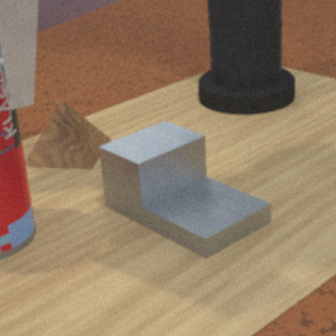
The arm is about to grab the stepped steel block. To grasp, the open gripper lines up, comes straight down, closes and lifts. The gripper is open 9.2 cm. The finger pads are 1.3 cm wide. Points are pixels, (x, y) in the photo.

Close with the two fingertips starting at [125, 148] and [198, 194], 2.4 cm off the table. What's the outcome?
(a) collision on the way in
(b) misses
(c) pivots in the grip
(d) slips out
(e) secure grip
e
